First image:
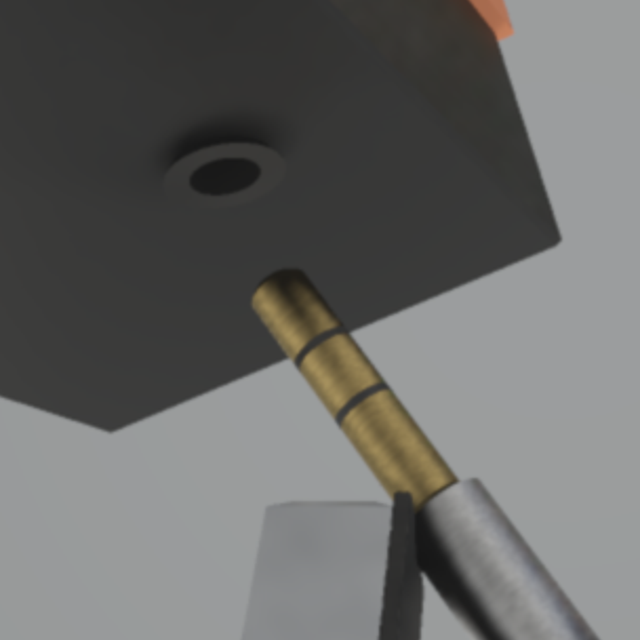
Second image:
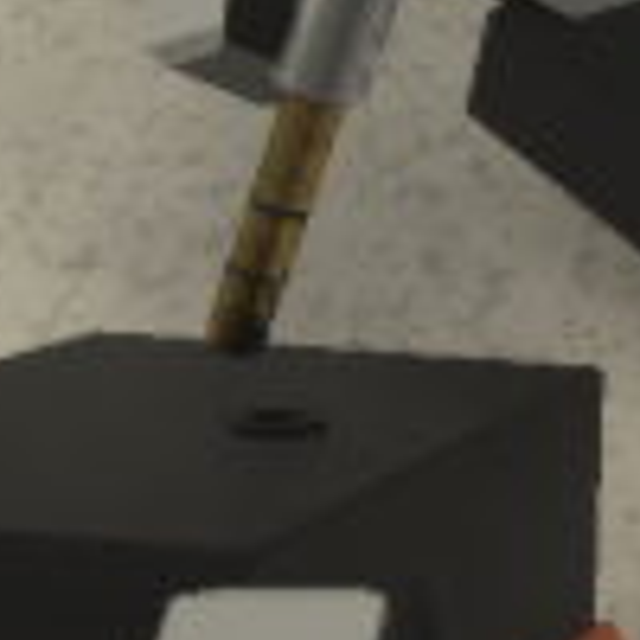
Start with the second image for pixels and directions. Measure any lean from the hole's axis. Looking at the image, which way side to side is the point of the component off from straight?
Left

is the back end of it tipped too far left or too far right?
right

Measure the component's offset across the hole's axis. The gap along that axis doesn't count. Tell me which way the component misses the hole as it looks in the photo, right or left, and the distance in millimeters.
Left, 4.9 millimeters

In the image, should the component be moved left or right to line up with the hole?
Right

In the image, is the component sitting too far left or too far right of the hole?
Left

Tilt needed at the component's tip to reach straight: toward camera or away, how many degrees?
Toward, 15°

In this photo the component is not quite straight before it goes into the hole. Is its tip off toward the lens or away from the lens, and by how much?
Away from the lens, 15°

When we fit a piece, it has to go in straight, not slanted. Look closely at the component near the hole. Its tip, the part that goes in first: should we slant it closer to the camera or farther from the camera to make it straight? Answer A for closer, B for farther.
A

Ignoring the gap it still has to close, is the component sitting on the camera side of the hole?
Yes

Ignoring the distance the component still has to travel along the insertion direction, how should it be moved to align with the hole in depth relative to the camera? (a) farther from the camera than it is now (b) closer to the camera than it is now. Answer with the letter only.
a

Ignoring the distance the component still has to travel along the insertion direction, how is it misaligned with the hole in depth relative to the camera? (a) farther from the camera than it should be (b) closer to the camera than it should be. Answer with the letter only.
b
